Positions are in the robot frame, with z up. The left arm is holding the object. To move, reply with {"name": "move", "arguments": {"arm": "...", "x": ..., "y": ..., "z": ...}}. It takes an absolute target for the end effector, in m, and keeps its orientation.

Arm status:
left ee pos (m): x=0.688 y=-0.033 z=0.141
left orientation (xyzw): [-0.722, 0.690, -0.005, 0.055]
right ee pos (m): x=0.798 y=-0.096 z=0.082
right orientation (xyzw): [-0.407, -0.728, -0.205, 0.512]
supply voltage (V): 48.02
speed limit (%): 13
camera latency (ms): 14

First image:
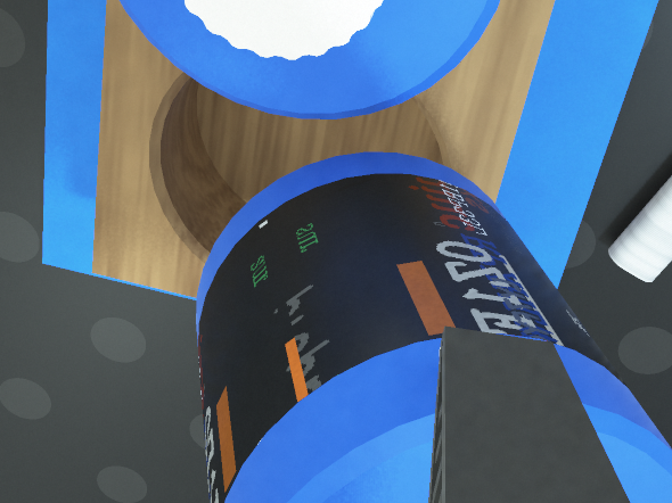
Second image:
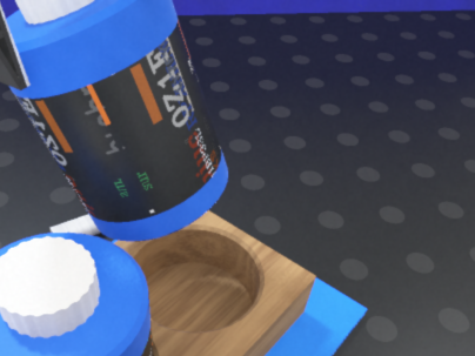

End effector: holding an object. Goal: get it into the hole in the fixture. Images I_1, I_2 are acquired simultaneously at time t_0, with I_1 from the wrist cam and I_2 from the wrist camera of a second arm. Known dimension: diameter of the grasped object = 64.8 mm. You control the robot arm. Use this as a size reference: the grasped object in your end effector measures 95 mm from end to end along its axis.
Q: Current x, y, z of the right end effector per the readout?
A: x=0.798 y=-0.096 z=0.082
